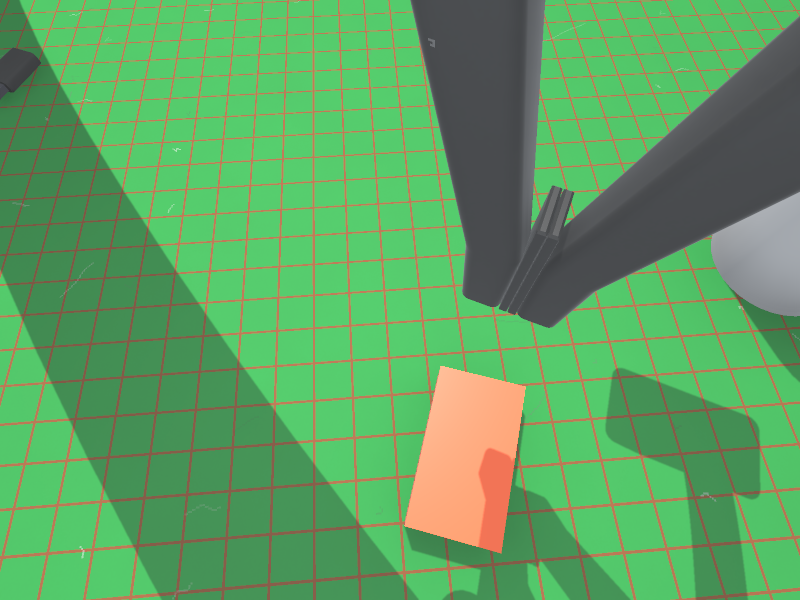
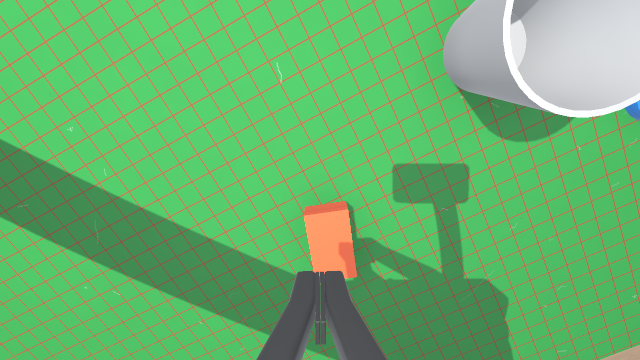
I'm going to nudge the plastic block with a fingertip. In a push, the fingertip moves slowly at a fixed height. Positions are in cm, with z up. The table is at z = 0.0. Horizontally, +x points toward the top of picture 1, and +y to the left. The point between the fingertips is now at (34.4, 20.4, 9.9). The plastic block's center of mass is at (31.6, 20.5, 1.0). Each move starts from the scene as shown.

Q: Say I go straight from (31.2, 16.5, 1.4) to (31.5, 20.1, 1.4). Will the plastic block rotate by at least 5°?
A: No

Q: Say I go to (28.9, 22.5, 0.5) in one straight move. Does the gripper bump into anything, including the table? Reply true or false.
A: true

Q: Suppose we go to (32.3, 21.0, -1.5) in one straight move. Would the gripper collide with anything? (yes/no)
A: yes

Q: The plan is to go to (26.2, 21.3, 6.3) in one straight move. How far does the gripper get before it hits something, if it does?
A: All the way
